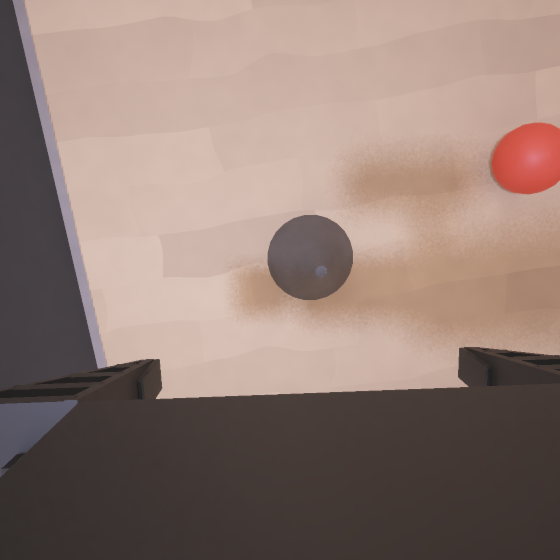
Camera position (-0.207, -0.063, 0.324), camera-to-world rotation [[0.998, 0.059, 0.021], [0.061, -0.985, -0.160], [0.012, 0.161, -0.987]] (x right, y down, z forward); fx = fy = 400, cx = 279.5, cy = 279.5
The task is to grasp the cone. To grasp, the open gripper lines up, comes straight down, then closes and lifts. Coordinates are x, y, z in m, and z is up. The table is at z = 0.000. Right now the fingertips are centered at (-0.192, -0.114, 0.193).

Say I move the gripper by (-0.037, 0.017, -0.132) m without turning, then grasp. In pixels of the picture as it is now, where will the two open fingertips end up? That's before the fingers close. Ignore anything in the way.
(162, 268) and (316, 262)

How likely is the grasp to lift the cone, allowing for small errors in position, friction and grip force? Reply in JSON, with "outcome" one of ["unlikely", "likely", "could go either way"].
{"outcome": "unlikely"}
